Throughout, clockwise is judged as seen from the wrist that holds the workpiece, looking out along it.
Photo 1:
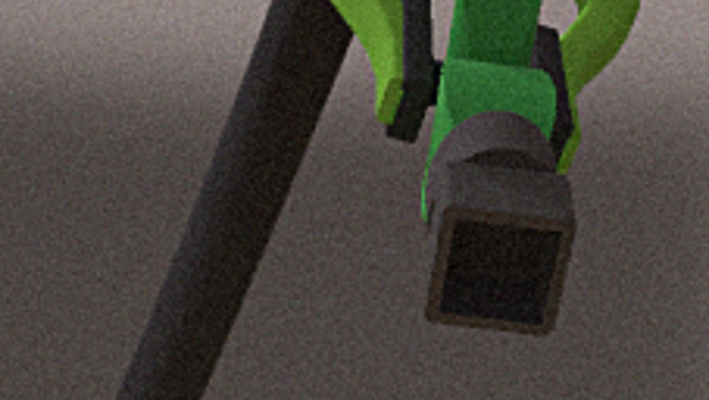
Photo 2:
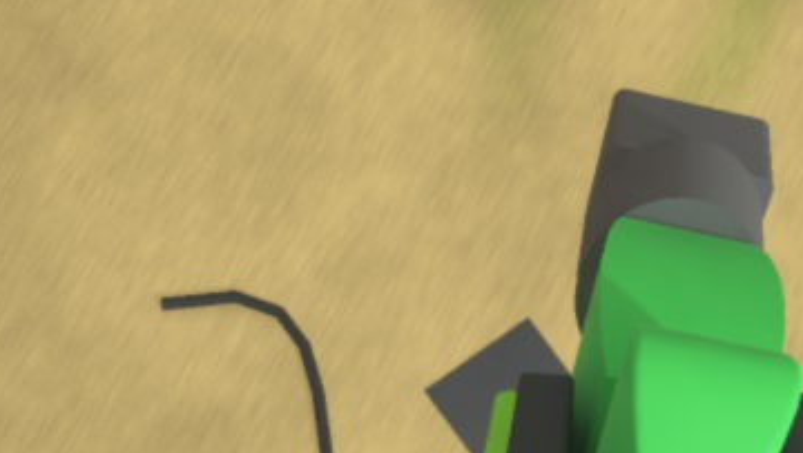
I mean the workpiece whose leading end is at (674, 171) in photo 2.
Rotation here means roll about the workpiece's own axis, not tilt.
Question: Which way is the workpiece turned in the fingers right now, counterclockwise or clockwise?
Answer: clockwise
